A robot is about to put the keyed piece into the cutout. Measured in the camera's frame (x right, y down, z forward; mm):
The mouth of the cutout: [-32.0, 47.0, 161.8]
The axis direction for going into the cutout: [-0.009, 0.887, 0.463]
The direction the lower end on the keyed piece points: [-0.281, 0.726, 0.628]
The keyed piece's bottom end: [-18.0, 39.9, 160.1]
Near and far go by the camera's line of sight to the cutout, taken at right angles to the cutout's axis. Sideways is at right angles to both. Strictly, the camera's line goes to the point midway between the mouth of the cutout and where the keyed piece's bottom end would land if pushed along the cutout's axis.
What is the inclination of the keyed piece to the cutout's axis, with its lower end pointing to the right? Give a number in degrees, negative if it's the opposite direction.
-13
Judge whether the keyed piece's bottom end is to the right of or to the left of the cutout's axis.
right
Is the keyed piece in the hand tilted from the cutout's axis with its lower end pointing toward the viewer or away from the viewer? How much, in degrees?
16 degrees away
